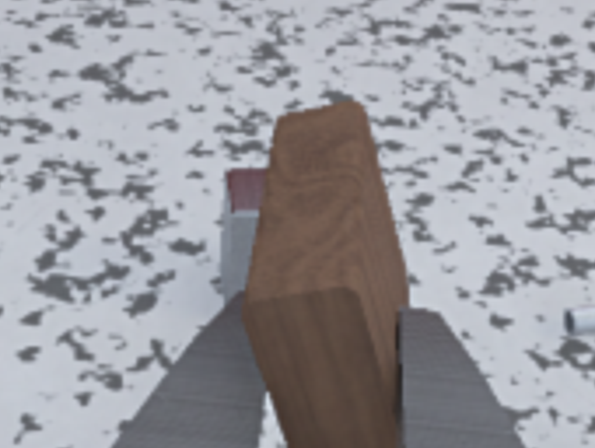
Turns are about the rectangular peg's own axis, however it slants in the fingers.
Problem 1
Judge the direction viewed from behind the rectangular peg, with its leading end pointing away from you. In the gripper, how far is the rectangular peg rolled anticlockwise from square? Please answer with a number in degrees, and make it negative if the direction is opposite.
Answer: +19
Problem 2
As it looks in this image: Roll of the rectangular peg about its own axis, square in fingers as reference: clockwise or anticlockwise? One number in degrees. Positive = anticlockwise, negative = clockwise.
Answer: +19
